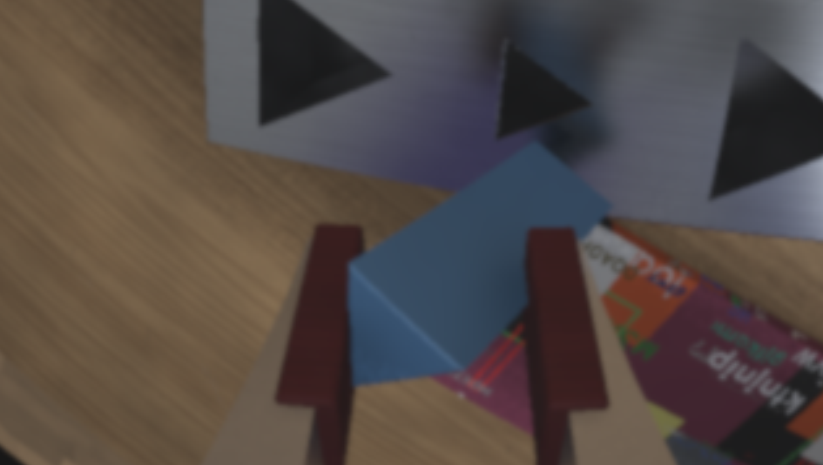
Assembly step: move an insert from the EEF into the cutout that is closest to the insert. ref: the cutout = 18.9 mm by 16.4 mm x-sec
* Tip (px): (558, 192)
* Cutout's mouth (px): (530, 95)
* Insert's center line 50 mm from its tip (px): (411, 320)
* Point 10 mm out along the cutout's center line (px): (522, 116)
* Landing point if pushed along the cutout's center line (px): (564, 166)
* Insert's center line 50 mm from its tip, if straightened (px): (505, 384)
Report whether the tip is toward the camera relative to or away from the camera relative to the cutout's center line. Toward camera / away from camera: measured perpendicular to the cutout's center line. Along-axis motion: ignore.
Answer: Away
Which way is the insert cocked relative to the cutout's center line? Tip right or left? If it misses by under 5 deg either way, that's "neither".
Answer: Right
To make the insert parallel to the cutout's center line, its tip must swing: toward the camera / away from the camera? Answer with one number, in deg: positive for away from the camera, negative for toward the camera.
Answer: -4
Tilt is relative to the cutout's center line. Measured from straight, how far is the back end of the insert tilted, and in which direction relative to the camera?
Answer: 4°, toward the camera
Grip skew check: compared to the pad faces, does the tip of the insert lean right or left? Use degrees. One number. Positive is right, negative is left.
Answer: 27
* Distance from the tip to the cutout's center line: 15.1 mm
